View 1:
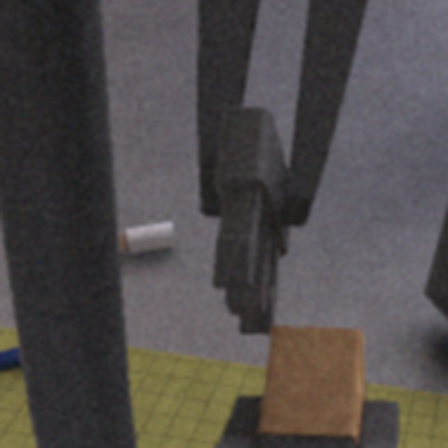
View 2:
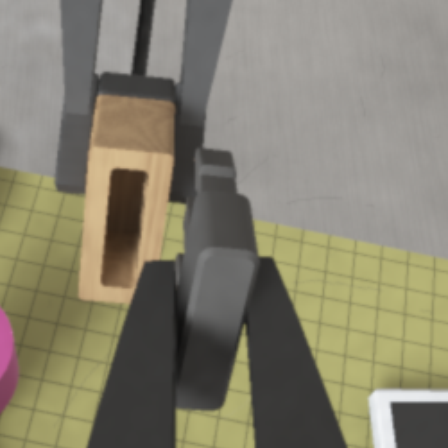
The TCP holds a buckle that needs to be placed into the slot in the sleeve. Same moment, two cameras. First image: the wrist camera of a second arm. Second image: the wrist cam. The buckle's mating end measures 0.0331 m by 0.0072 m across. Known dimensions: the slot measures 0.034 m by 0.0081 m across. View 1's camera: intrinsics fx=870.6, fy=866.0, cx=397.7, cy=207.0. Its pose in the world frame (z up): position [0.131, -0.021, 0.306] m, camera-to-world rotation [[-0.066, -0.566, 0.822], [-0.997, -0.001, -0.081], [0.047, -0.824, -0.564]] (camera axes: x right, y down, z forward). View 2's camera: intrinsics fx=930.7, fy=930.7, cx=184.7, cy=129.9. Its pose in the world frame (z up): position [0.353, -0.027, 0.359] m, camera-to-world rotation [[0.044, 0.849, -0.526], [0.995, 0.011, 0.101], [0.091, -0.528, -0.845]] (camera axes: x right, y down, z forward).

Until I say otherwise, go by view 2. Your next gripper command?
Tilt the buckle's rear end 4° away from the camera, pivoting on its leading end. Roll it 2° counterclockwise, as seen from its rear end. Shift the buckle 16.7 mm left and 11.9 mm away from the camera. Then slide it straight in.
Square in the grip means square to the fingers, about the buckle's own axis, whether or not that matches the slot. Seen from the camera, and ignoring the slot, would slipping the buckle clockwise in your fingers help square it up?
No
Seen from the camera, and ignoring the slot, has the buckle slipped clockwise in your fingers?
Yes
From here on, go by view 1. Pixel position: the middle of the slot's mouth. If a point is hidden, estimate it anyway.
[323, 368]
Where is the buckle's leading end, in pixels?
[244, 310]
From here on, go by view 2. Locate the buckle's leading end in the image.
[202, 210]
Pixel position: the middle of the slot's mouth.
[123, 231]
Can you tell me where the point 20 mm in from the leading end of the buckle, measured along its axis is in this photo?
[207, 271]
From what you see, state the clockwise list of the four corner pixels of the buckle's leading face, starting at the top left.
[197, 147], [232, 151], [207, 268], [174, 264]
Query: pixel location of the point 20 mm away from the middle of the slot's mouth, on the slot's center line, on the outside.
[117, 295]
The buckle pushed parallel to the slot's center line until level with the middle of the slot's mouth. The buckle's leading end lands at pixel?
[202, 190]
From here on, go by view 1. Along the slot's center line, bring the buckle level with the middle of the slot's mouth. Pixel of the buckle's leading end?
[240, 341]
